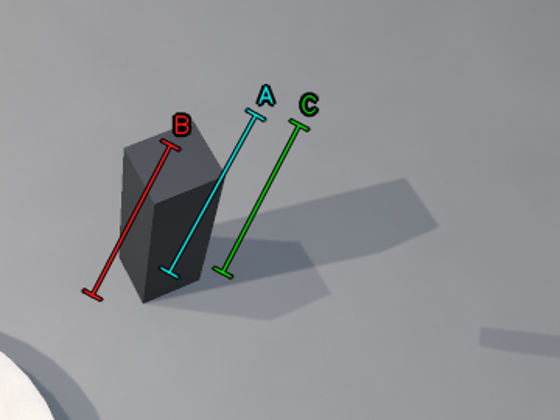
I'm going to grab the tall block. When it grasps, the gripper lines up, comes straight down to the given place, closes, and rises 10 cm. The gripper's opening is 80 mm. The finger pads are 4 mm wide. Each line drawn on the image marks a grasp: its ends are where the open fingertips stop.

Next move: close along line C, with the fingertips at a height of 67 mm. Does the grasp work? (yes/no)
no
